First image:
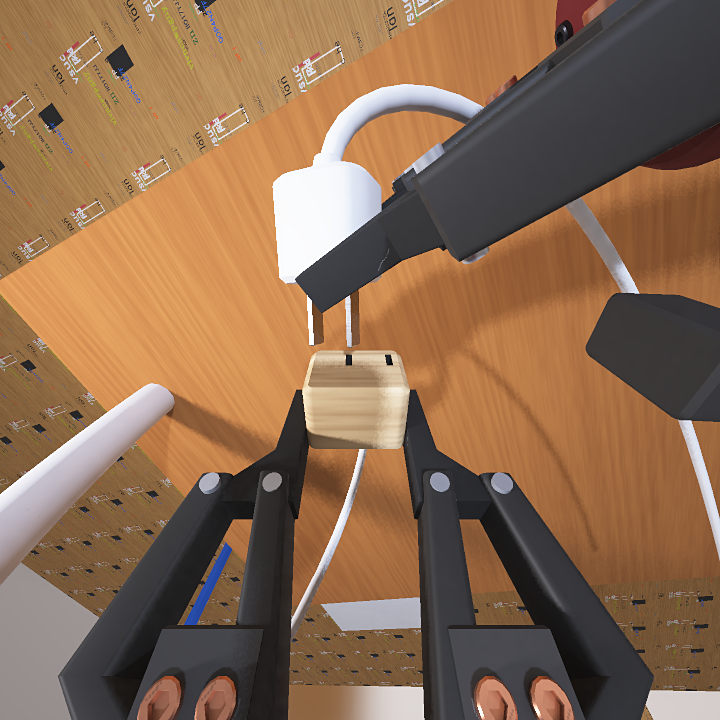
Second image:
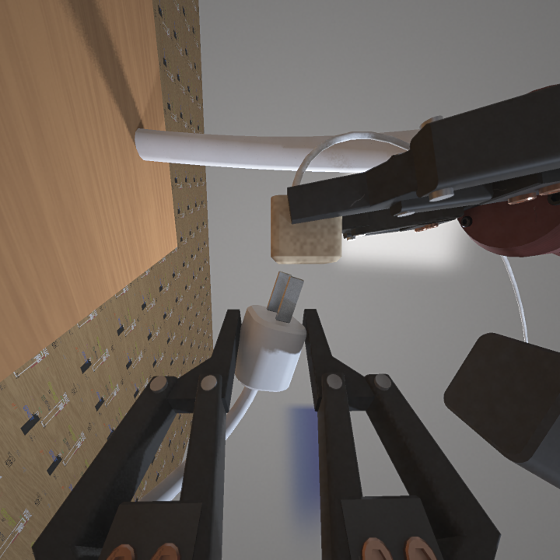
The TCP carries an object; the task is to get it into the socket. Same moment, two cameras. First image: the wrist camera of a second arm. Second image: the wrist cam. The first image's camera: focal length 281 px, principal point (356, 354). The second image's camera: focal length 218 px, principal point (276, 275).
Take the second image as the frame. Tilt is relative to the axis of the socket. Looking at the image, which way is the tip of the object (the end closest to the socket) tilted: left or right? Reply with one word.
right
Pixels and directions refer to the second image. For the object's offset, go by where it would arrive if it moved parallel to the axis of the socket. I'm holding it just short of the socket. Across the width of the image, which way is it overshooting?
To the left.
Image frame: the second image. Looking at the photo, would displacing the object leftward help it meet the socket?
No
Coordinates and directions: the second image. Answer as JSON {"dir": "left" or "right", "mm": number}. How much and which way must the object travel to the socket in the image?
{"dir": "right", "mm": 1}
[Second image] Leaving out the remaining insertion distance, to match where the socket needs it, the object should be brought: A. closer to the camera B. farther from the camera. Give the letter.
A
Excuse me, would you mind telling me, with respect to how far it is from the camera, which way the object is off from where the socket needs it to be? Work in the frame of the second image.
Too far from the camera
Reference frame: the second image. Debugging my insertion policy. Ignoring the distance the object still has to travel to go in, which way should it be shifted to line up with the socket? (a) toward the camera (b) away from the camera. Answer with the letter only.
a
